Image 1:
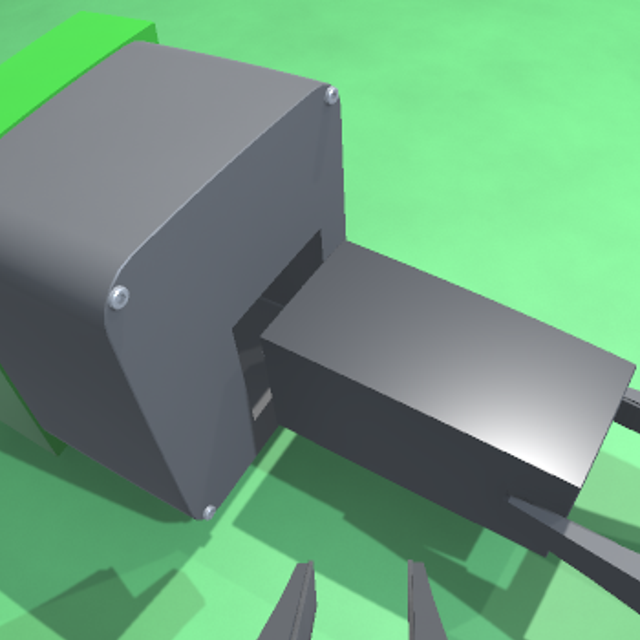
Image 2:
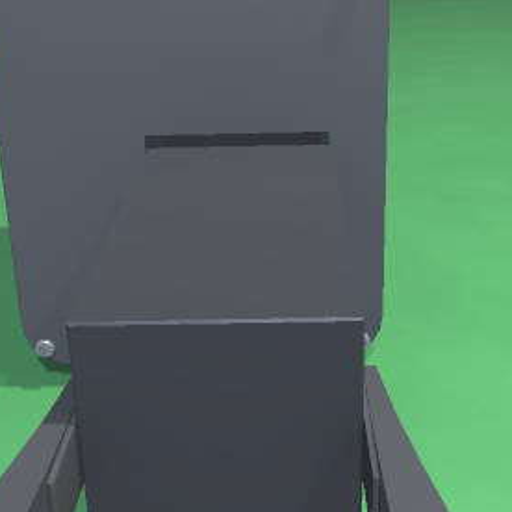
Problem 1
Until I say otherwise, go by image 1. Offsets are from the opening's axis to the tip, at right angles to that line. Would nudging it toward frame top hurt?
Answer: Yes
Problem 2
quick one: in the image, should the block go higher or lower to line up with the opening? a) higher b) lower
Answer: b
